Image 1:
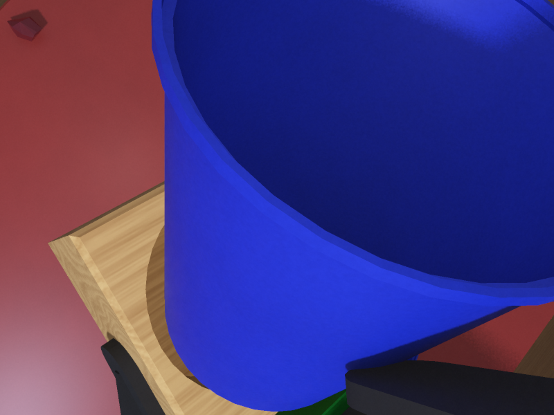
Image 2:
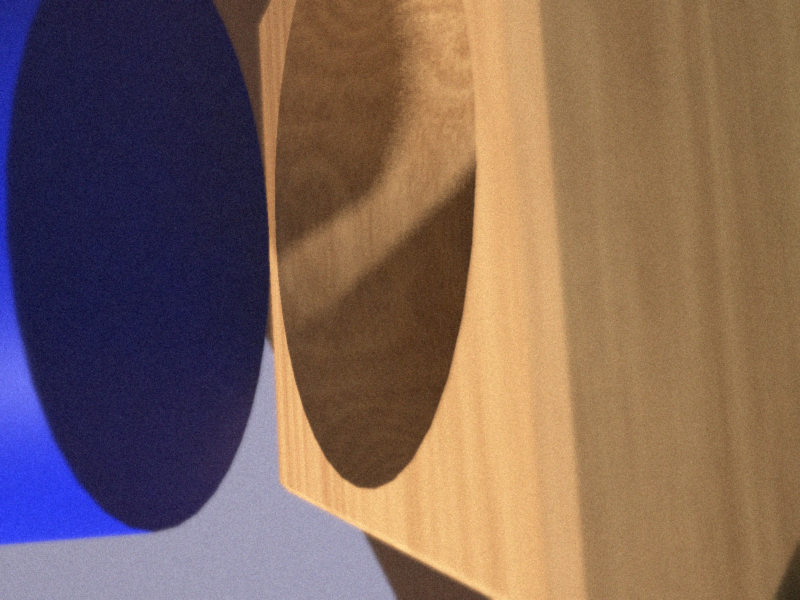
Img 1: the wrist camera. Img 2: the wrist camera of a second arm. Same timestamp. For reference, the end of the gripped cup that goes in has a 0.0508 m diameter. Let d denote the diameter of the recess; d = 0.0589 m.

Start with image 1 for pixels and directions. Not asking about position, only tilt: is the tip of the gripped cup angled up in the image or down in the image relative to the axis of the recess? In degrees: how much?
26 deg down

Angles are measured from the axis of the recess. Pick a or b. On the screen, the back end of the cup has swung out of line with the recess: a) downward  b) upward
b

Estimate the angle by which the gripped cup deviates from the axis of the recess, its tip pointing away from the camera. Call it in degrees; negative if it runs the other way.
15

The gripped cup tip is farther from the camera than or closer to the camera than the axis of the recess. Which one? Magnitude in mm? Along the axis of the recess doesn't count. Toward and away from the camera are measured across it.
2.8 mm closer

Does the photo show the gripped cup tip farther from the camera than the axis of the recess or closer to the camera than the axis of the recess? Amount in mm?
2.8 mm closer

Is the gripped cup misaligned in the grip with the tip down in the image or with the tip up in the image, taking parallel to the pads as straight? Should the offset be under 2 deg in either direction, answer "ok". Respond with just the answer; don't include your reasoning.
down
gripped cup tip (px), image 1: (268, 305)
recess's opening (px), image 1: (250, 284)
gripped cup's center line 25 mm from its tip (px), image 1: (298, 256)
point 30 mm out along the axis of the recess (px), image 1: (312, 285)
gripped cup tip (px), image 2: (185, 237)
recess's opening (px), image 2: (340, 191)
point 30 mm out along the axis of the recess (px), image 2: (9, 182)
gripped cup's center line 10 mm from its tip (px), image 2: (81, 240)
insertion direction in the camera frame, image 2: [0.93, -0.02, 0.37]
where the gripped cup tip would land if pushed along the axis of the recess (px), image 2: (351, 238)
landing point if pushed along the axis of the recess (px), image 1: (239, 302)

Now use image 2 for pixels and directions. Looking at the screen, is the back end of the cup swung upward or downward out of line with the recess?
downward

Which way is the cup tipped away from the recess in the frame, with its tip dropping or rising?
rising
